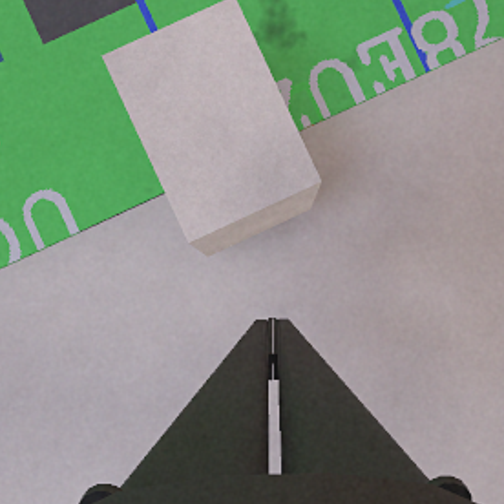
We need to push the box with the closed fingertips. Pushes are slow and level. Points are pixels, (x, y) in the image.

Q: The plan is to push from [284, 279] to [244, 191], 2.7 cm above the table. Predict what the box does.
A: It slides along with almost no turn.
